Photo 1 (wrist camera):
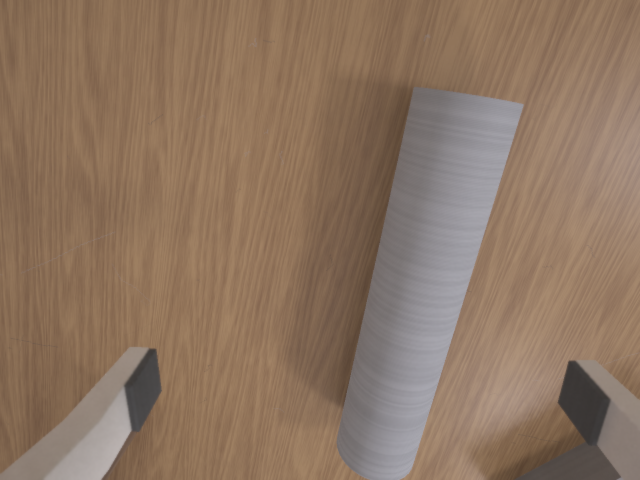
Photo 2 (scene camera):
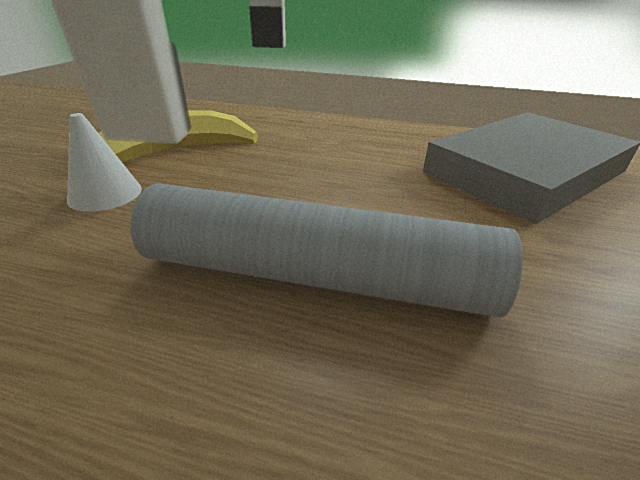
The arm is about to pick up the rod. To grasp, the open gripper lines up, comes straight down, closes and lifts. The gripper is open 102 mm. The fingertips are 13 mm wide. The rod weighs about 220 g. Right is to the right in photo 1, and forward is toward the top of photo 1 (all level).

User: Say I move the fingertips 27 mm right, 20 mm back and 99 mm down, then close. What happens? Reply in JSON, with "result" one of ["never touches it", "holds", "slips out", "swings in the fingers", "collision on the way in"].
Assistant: {"result": "holds"}
